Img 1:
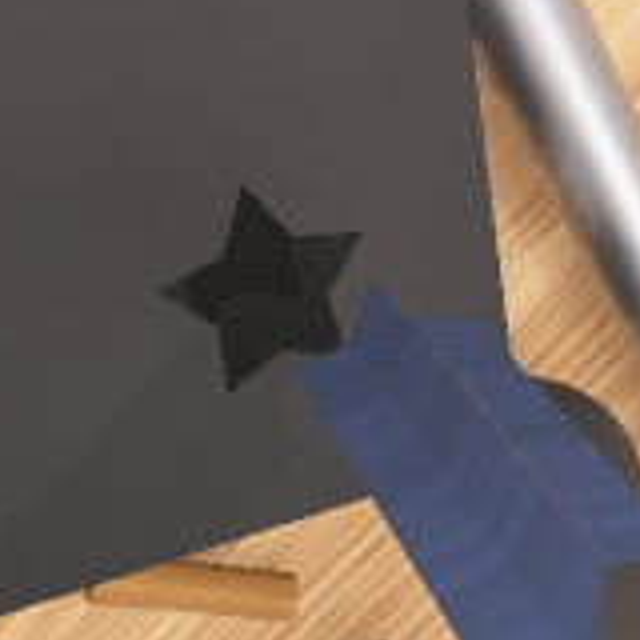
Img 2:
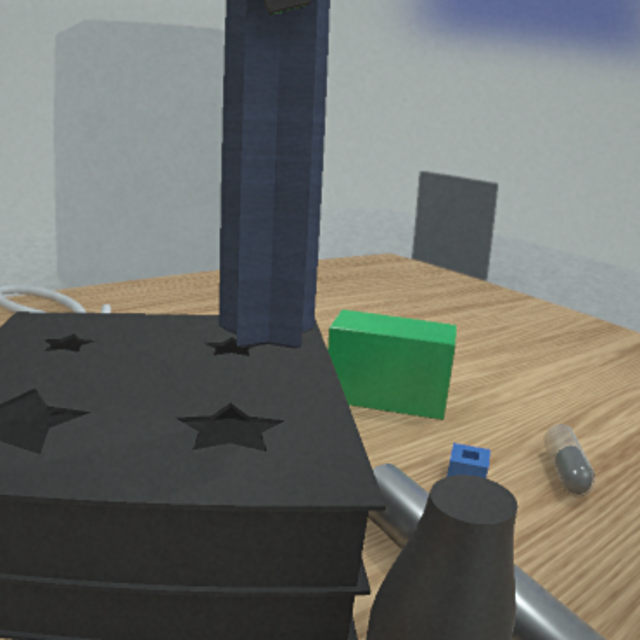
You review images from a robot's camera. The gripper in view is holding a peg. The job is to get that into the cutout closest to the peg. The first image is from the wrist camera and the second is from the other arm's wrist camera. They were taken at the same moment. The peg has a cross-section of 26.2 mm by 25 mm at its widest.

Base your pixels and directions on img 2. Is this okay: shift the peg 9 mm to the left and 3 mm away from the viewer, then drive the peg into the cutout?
Yes. It's already straight, so go ahead.
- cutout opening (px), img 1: (269, 294)
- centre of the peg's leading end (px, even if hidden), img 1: (386, 367)
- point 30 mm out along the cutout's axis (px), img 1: (320, 370)
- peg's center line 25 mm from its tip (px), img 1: (446, 447)
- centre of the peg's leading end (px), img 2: (267, 336)
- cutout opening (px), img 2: (230, 427)
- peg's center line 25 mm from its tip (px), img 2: (270, 244)
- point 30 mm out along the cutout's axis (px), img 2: (232, 329)
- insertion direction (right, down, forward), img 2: [-0.04, 0.93, 0.36]
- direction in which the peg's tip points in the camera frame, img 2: [-0.03, 0.93, 0.37]
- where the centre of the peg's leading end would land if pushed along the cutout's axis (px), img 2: (262, 432)
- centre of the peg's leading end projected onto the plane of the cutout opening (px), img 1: (330, 294)
